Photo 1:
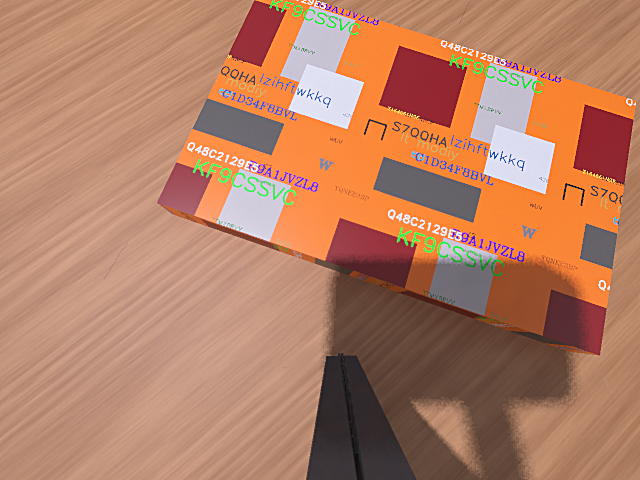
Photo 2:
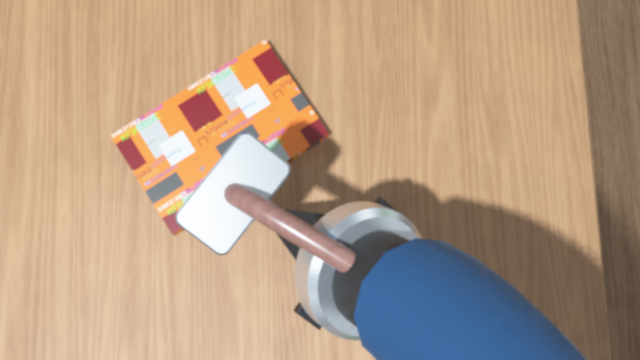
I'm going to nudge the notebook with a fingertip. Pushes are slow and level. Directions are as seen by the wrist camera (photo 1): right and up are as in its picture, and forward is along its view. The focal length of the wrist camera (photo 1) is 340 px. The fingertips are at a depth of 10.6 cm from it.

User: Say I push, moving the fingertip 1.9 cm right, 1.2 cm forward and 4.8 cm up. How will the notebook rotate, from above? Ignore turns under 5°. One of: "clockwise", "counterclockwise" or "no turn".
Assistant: no turn

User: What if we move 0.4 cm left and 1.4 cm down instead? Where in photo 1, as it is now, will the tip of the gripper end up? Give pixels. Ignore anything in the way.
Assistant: (328, 416)

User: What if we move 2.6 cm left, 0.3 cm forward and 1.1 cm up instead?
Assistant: (257, 332)
